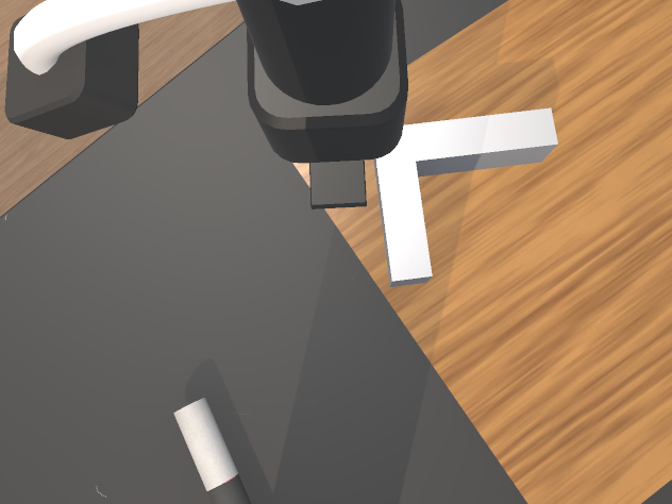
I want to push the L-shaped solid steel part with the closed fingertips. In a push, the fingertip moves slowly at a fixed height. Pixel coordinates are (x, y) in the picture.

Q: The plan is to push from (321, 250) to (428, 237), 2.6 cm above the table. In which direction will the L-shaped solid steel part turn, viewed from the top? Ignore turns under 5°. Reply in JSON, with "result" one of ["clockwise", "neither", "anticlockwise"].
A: {"result": "anticlockwise"}
